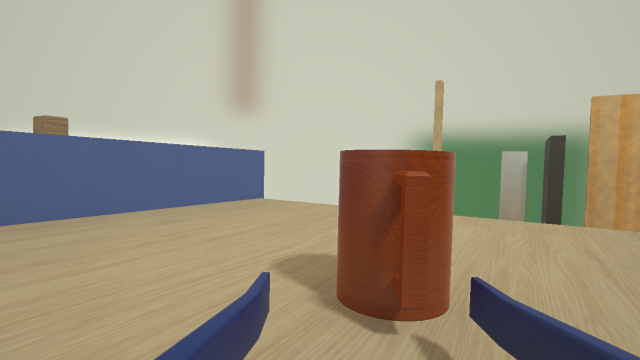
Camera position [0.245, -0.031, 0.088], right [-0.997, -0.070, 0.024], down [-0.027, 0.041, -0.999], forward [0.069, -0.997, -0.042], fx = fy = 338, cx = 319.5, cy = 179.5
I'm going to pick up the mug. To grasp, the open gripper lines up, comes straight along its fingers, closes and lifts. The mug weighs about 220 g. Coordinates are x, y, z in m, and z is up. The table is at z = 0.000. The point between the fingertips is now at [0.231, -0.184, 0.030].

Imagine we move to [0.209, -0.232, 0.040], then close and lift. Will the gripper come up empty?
No

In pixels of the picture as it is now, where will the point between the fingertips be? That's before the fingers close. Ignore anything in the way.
[402, 249]

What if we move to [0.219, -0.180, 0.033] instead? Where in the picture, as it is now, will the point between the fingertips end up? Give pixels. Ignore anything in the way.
[398, 292]

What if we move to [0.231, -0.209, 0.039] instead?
[366, 260]

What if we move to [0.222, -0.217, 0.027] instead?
[382, 279]
